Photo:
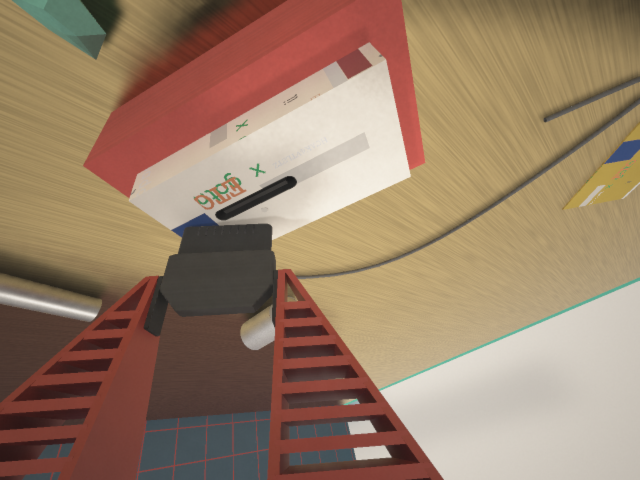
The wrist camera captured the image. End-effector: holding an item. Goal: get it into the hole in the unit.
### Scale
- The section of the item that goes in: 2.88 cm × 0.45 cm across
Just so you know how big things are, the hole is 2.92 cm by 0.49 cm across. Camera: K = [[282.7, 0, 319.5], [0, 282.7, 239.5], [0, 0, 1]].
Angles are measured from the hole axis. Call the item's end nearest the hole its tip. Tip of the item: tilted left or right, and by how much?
Right by 7°
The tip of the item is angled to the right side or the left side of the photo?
It is angled to the right side.
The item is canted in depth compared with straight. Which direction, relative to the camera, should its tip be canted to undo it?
Away from the camera
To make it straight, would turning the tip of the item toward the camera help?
No
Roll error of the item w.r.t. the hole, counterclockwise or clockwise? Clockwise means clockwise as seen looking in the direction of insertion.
clockwise
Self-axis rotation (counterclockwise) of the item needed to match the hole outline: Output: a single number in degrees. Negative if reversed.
24
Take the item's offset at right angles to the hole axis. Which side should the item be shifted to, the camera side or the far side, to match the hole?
The camera side, 11 mm.
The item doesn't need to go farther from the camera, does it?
No, it doesn't.
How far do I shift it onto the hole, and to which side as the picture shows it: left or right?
9 mm to the right
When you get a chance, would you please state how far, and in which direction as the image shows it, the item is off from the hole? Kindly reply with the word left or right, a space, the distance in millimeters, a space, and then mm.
left 9 mm
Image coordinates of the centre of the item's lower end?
[229, 228]
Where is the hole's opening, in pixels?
[255, 199]
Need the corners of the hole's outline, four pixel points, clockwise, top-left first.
[212, 213], [291, 173], [298, 184], [222, 222]
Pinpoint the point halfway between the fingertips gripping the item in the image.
[222, 277]
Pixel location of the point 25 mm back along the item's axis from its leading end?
[218, 298]
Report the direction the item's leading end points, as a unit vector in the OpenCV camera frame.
[-0.06, -0.81, 0.58]
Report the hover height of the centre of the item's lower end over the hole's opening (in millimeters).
2 mm
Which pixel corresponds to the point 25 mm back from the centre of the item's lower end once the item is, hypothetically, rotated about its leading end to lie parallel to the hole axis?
[229, 294]
